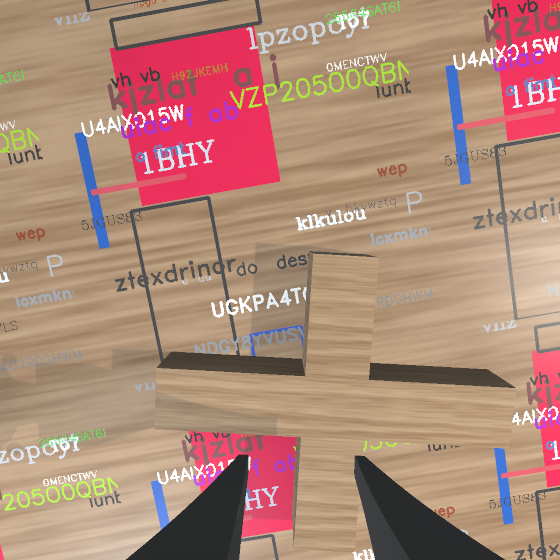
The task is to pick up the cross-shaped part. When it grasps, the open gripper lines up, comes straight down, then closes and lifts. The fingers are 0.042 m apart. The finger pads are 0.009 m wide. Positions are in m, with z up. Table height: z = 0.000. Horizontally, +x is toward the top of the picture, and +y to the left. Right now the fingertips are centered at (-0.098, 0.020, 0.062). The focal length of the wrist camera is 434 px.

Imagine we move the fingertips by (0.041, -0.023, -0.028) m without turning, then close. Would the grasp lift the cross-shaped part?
No
